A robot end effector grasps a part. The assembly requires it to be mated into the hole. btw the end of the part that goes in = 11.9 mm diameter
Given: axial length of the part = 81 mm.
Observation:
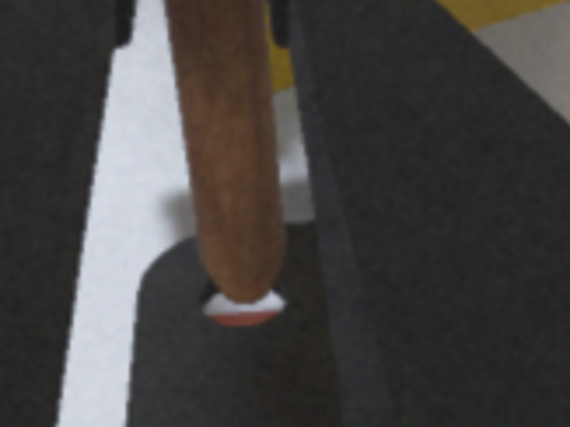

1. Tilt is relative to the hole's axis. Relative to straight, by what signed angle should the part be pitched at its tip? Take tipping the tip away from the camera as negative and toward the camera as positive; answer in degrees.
+14°
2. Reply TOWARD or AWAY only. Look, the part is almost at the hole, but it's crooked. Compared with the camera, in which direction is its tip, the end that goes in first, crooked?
AWAY
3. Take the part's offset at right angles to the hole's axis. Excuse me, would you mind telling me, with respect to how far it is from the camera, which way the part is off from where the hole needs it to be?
Too near the camera
